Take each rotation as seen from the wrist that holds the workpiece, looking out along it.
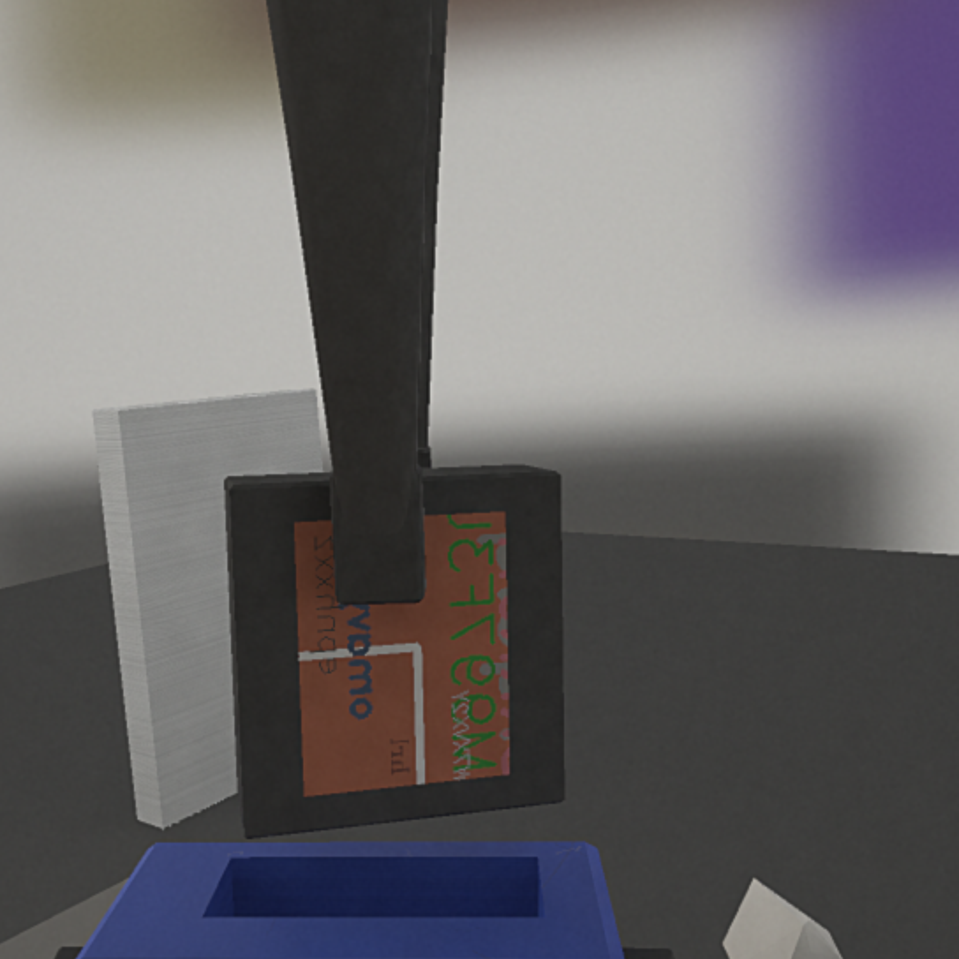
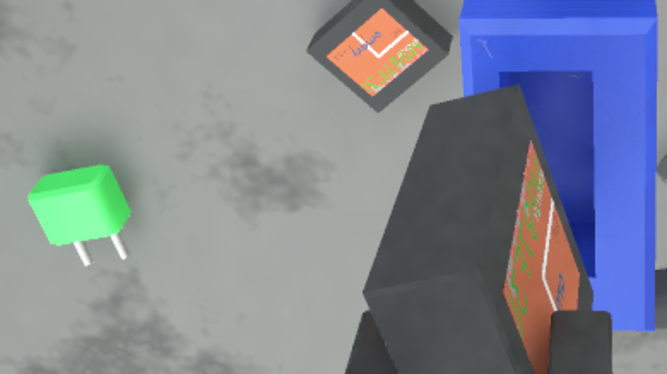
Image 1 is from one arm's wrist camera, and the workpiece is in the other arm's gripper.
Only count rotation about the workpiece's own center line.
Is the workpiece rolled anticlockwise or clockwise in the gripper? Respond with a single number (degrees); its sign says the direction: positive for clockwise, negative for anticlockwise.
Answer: -15.8
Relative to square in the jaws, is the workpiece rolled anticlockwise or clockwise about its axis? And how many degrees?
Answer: anticlockwise, 15.8 deg
